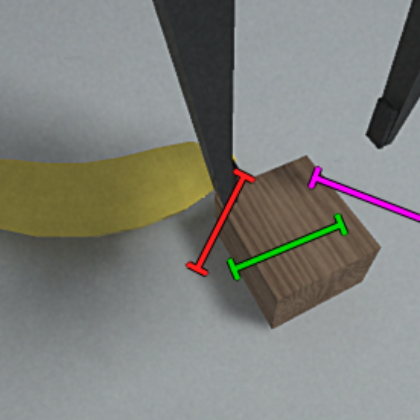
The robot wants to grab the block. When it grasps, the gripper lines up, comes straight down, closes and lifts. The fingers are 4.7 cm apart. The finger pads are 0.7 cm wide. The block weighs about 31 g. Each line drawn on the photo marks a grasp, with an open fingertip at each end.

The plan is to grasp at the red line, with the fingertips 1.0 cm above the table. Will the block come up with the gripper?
No
